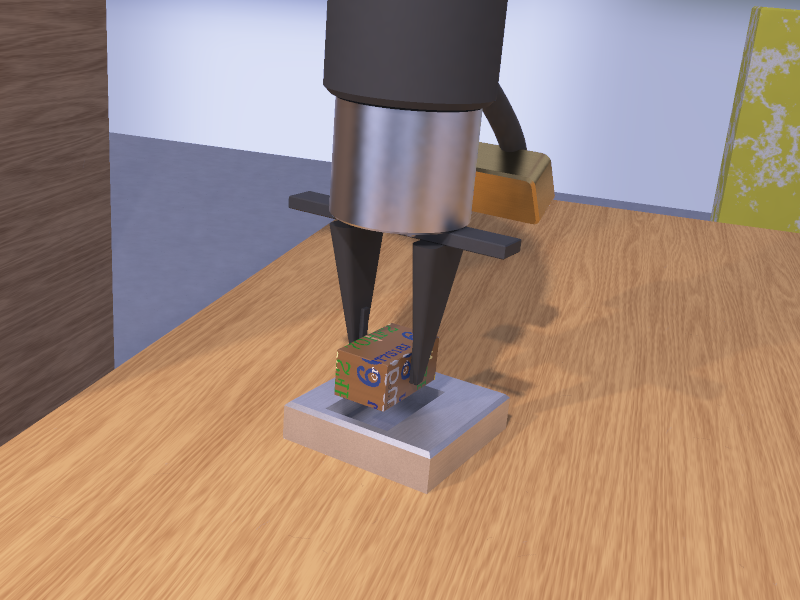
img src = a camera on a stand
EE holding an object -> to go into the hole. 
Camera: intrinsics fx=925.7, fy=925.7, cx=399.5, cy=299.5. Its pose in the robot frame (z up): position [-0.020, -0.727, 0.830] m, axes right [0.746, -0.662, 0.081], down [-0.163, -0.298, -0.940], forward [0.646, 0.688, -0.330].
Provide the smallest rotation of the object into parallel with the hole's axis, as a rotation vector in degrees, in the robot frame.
[0, 0, 0]
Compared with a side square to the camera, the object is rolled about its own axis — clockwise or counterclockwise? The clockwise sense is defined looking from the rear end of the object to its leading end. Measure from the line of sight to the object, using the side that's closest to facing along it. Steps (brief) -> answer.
Across its leading end, its midline runs from (362, 379) to (410, 395)
Square to the camera, that would run from (357, 384) to (414, 389)
So it's rolled about 30° clockwise
Final answer: Clockwise
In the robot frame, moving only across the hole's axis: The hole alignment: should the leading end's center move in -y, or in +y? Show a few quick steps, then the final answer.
Move right ≈ 1.0 mm, along [0.73, -0.68, 0.00]
Move away from the camera ≈ 2.9 mm, along [0.68, 0.73, 0.00]
y: 1.0 × -0.68 + 2.9 × 0.73 = 1.4 mm
Final answer: +y
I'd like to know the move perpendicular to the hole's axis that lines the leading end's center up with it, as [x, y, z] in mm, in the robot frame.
[2.8, 1.4, 0.0]
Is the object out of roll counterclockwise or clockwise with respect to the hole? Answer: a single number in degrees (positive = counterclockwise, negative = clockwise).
0
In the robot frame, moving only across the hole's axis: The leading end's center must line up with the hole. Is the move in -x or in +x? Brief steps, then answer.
Move right ≈ 1.0 mm, along [0.73, -0.68, 0.00]
Move away from the camera ≈ 2.9 mm, along [0.68, 0.73, 0.00]
x: 1.0 × 0.73 + 2.9 × 0.68 = 2.7 mm
Final answer: +x
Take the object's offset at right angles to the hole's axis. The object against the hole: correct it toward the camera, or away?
away
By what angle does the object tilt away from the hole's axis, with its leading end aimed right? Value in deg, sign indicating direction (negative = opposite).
0
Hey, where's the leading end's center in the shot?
(385, 387)
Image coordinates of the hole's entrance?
(387, 400)
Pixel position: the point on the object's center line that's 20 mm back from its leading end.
(389, 347)
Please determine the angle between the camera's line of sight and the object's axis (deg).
65°
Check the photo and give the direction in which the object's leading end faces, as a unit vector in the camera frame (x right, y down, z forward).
[-0.08, 0.94, 0.33]
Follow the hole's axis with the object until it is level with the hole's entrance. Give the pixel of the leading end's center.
(384, 402)
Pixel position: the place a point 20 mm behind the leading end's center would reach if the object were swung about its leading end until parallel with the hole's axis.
(389, 347)
